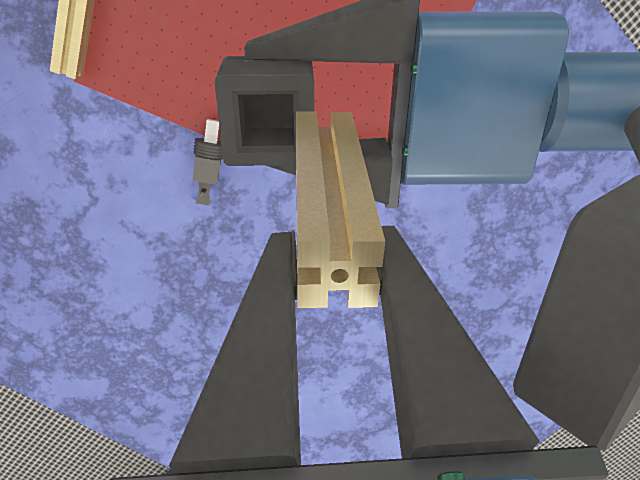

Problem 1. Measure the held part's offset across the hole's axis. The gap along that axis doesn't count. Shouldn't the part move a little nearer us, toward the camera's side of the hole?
Yes
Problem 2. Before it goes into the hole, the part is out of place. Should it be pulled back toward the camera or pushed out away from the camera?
Pulled back
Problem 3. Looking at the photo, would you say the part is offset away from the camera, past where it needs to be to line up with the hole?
Yes
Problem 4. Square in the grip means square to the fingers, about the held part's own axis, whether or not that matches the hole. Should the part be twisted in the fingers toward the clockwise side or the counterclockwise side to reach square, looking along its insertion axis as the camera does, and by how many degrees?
the counterclockwise side, 4 degrees
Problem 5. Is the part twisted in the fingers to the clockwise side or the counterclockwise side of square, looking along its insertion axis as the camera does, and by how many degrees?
the clockwise side, 4 degrees
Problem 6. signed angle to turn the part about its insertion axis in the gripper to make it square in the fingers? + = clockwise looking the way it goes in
-4°
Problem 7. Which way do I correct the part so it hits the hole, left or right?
left
